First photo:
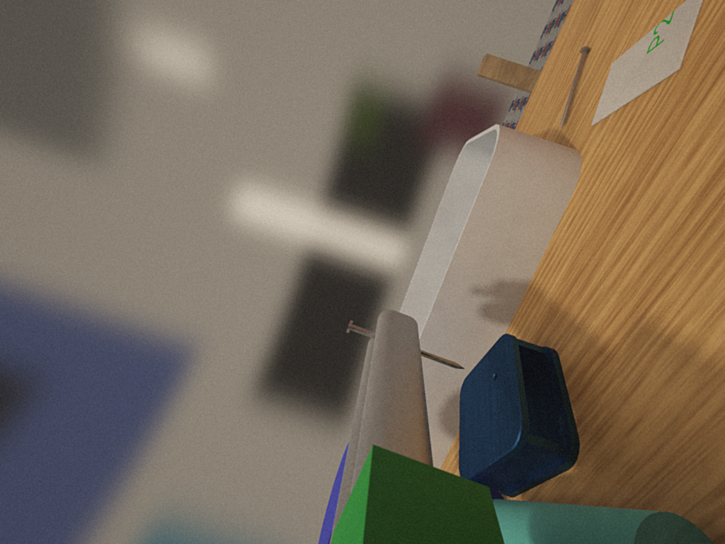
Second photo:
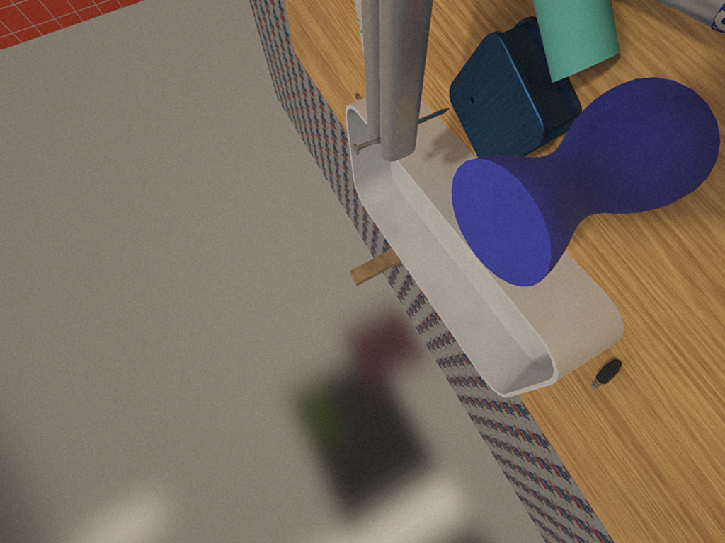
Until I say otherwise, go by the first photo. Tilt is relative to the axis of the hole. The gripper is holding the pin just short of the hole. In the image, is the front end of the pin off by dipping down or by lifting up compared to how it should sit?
down

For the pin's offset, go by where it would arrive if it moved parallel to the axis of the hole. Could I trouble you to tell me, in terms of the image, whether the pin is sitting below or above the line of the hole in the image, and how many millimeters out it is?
Below, 1 mm

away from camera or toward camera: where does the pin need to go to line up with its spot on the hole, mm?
away from camera, 1 mm

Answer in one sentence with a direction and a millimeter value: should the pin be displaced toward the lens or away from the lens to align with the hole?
It should be displaced 1 mm away from the lens.

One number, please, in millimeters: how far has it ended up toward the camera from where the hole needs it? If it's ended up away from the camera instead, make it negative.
+1 mm
